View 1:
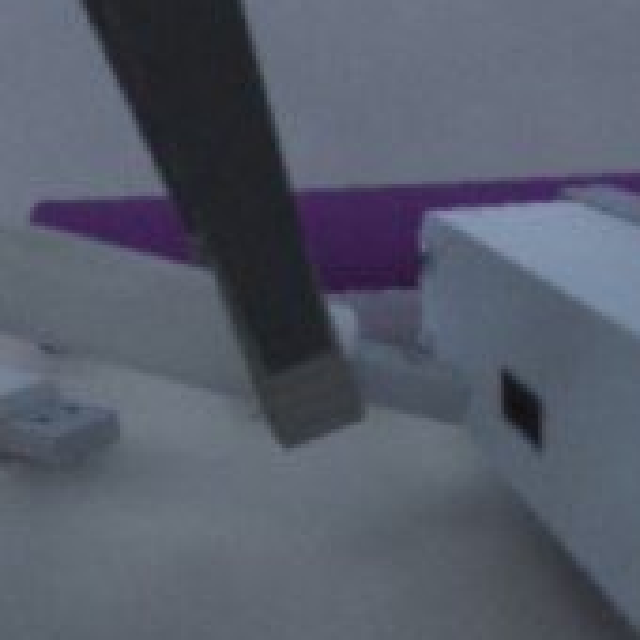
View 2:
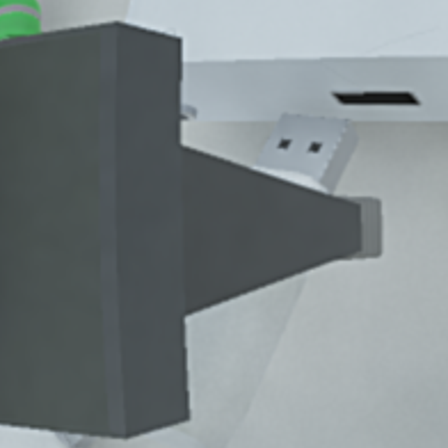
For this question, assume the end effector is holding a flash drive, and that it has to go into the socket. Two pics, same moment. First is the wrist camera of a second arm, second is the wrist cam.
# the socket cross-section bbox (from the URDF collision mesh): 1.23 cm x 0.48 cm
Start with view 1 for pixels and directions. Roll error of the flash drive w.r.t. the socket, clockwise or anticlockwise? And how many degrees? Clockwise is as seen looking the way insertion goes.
5° anticlockwise
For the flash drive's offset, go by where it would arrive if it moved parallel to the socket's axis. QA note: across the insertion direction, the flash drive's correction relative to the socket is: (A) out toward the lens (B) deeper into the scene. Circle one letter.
A
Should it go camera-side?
Yes.
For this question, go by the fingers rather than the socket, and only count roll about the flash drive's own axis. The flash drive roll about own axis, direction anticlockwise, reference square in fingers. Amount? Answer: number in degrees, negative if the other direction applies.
-1
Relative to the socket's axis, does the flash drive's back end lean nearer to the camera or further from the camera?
Further
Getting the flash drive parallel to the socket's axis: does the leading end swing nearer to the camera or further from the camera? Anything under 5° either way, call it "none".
none
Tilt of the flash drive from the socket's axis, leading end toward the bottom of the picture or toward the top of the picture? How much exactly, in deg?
19° down
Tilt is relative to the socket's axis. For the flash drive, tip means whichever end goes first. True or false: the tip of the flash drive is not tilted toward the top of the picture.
True
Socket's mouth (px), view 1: (522, 409)
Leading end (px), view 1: (458, 393)
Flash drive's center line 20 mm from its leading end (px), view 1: (266, 344)
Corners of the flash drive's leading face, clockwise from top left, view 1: (456, 362), (473, 383), (460, 427), (444, 403)
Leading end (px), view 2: (321, 125)
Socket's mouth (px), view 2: (375, 98)
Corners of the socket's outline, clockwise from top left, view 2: (330, 91), (410, 91), (420, 104), (342, 104)
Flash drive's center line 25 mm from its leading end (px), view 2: (249, 267)
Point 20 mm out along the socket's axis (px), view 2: (355, 230)
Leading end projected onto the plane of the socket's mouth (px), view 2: (325, 99)
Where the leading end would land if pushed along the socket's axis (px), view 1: (496, 389)
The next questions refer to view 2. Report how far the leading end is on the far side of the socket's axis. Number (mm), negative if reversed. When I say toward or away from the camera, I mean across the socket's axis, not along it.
3.7
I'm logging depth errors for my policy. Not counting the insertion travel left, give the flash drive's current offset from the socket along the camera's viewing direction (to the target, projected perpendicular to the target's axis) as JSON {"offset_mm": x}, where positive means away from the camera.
{"offset_mm": 3.7}
